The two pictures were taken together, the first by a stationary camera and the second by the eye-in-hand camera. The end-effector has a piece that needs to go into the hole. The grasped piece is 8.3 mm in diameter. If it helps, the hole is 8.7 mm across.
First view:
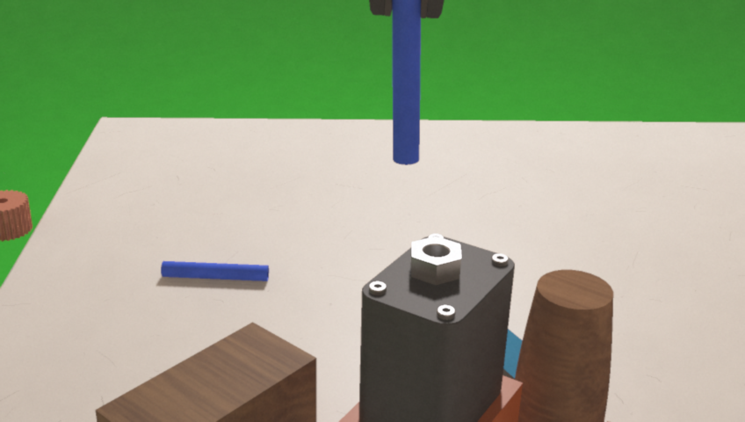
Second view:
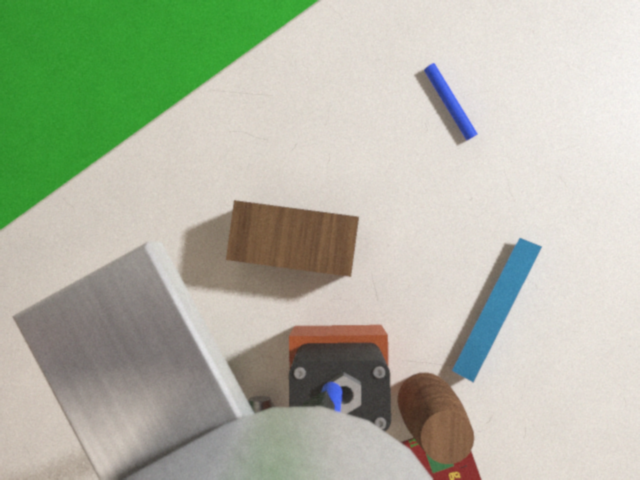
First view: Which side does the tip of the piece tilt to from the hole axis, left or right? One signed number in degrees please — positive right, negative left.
2
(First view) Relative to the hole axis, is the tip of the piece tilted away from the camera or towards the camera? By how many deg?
away, 1°
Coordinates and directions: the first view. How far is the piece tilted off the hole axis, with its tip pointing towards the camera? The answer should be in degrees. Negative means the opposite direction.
-1
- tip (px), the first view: [406, 159]
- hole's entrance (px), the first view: [436, 250]
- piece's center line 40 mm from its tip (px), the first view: [406, 33]
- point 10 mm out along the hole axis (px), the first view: [438, 223]
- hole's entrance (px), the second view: [344, 395]
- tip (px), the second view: [331, 392]
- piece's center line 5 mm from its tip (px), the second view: [331, 395]
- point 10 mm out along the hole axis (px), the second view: [344, 401]
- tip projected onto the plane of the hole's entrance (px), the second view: [332, 374]
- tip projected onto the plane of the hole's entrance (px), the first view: [402, 248]
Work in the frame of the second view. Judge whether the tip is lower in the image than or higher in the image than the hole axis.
higher
